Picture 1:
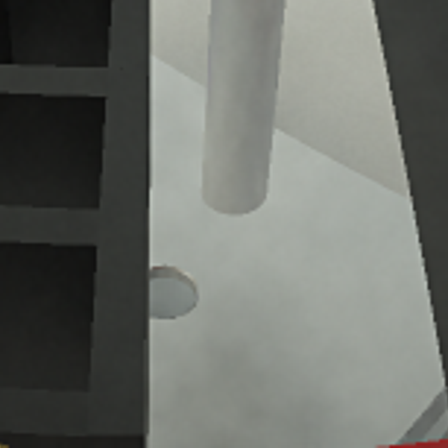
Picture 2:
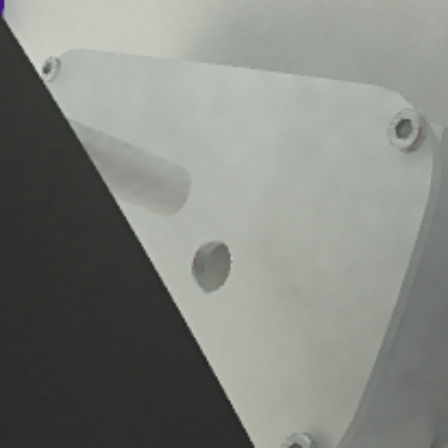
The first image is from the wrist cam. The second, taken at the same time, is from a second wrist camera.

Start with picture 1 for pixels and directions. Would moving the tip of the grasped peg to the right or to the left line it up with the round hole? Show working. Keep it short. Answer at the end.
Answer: Tip at (234, 192), round hole at (163, 292)
Gap along the axis ≈ 14.8 mm
Pushed straight in, it lands at (229, 257)
Its miss has a component of 63.8 px to the right
Scale that way ≈ 8.19 px/mm
Offset = 63.8 / 8.19 = 7.8 mm
Answer: left
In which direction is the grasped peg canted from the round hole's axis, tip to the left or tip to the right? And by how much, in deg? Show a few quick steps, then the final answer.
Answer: Tip at (234, 192)
20 mm back along its center line: (243, 73)
If it were straight, that would be at (241, 84)
The difference has a component of 1.8 px to the right
At about 9.38 px/mm, that's 1.8 / 9.38 = 0.2 mm
Its tail end leans asin(0.2 / 20) = 1° that way, so its tip points to the left
Answer: left, 1°
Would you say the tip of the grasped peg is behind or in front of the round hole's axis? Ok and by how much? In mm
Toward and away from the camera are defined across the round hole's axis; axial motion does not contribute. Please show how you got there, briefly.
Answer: Picture 1: tip at (234, 192), round hole at (163, 292)
Picture 2: tip at (172, 191), round hole at (211, 265)
Let g be the gap along the axis, d the offset away from picture 1's camera, and s the offset to the right in picture 1
s ≈ 7.8 mm
In picture 1 it looks 12.5 mm out along the axis: 0.53 g + 0.84 d - 0.04 s = 12.5
In picture 2 it looks -9.1 mm across the axis (down is positive): -0.85 d - 0.53 s = -9.1
Solving: g = 14.9 mm, d = 5.8 mm
Answer: behind, 5.8 mm
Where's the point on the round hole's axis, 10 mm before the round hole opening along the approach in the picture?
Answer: (164, 250)
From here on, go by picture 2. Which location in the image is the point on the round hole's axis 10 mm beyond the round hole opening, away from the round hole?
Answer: (165, 255)
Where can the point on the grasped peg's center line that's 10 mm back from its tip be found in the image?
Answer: (119, 170)
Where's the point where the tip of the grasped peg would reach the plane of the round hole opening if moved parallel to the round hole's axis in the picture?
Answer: (240, 211)
